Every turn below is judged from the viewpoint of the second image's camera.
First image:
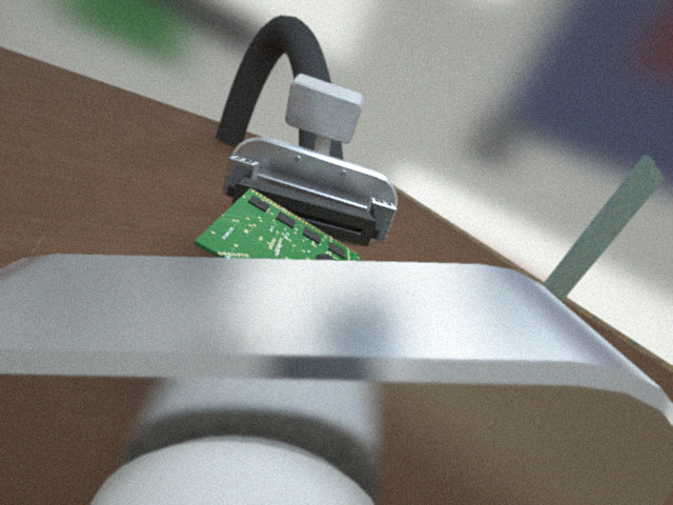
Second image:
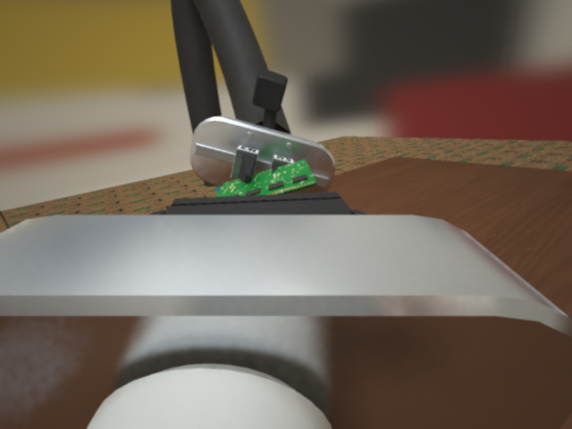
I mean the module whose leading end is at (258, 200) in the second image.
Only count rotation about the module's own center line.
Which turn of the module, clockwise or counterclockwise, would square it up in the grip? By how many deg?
clockwise, 31.5°
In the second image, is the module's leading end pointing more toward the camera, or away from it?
toward
